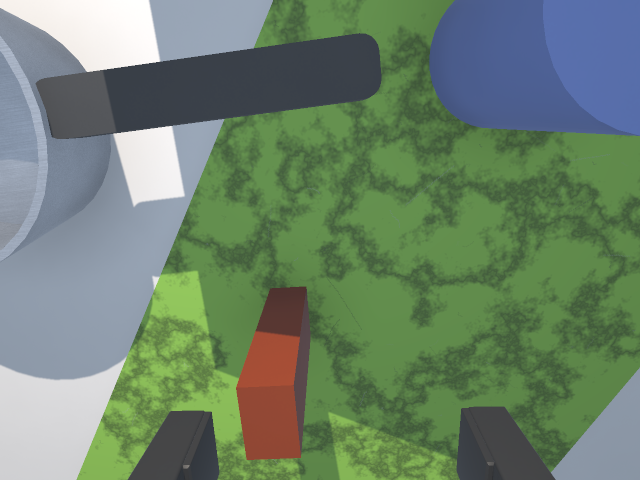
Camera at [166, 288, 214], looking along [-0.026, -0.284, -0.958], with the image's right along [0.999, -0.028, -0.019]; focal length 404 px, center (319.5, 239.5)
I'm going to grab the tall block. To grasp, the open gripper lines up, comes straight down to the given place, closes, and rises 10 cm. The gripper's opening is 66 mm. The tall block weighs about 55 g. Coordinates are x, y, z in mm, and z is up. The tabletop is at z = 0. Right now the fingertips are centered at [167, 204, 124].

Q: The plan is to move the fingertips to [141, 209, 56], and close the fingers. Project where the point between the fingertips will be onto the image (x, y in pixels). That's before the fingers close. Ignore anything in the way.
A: [272, 313]

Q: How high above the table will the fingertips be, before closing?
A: 56 mm

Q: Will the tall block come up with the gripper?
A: No
